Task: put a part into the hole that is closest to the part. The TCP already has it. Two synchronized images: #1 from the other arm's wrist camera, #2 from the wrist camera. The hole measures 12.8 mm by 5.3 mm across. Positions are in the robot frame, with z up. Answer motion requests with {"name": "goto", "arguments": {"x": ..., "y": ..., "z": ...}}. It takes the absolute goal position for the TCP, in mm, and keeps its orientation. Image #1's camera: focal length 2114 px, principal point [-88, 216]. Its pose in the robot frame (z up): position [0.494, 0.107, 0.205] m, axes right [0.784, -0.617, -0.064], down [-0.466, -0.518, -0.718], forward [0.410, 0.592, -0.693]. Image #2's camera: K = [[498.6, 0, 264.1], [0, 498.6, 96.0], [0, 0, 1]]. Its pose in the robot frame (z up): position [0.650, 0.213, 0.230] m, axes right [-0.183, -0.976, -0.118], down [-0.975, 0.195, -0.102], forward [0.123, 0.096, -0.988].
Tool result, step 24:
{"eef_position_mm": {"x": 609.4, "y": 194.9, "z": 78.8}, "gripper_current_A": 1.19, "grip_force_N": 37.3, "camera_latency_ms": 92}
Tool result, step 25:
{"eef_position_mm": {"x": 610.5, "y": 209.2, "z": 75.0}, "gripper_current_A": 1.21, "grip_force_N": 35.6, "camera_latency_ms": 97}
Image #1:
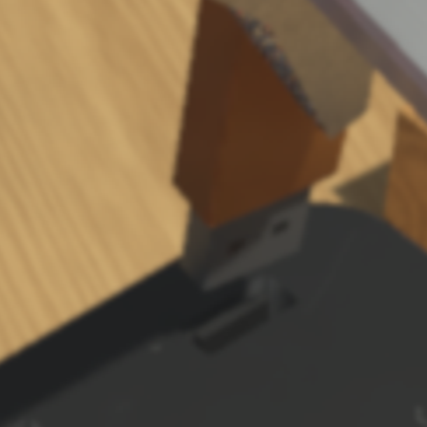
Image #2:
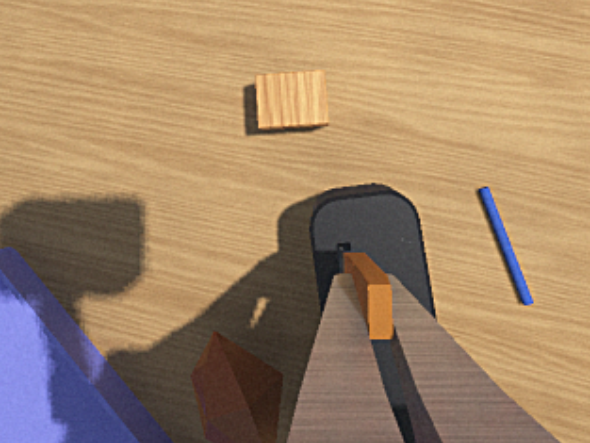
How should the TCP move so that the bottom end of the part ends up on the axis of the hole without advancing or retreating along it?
{"name": "goto", "arguments": {"x": 611.2, "y": 209.5, "z": 75.0}}
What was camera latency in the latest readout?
97 ms
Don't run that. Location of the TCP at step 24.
{"x": 609.4, "y": 194.9, "z": 78.8}
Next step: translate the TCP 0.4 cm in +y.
{"name": "goto", "arguments": {"x": 610.5, "y": 213.2, "z": 75.0}}
